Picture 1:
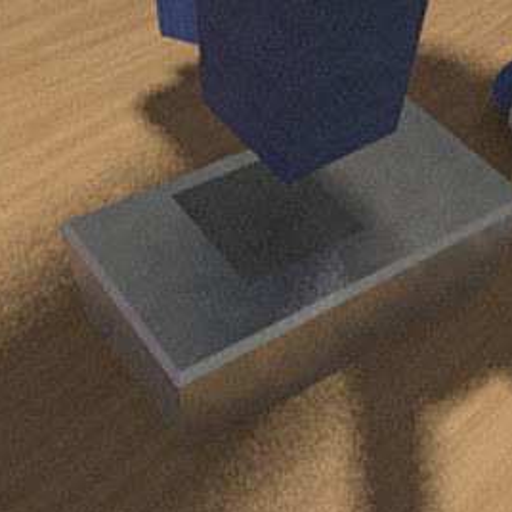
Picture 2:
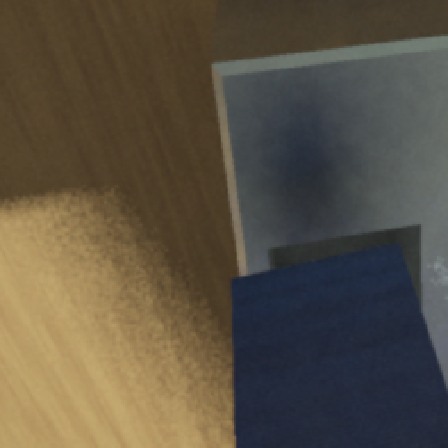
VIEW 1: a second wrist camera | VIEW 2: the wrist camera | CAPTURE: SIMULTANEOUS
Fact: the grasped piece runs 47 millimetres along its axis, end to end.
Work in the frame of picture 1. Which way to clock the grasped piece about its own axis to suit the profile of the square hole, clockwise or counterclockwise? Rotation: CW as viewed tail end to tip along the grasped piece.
clockwise

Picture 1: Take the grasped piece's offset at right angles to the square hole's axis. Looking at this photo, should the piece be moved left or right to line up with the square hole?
It should be moved left.

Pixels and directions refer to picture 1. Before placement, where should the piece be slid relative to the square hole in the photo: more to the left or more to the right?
It should be slid more to the left.

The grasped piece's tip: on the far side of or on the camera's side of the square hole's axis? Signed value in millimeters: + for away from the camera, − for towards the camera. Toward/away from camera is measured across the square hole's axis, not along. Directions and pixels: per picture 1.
10.7

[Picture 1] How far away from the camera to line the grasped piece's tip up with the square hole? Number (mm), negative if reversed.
-10.7

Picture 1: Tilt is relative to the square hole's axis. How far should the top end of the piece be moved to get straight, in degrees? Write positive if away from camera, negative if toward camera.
+2.1°

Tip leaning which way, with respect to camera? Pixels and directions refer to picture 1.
Away from the camera.

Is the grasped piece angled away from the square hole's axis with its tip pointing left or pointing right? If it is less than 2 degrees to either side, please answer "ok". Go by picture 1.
ok
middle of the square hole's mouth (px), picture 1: (268, 212)
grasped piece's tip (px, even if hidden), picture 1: (298, 122)
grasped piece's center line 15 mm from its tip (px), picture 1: (306, 37)
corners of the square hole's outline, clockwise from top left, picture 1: (170, 195), (284, 149), (366, 229), (248, 285)
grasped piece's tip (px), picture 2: (323, 314)
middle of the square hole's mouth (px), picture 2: (348, 294)
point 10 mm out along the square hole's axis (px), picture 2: (358, 344)
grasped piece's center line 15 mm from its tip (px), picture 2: (339, 410)
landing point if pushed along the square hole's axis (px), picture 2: (315, 256)
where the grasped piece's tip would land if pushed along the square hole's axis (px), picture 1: (294, 177)

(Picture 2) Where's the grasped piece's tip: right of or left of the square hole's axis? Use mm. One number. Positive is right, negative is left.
-4.8

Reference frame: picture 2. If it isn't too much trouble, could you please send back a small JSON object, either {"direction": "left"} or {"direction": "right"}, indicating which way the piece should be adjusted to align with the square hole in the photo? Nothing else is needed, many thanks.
{"direction": "right"}

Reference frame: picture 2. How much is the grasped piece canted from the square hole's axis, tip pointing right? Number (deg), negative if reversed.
-1.6
